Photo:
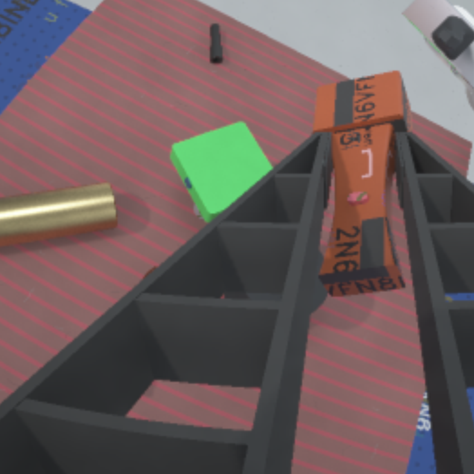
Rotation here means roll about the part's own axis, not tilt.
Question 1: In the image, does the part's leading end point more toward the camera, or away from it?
Away

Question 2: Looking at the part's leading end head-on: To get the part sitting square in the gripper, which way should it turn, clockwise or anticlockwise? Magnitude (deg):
15° anticlockwise

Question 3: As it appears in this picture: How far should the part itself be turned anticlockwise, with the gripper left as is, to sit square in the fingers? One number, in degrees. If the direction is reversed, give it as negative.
-15
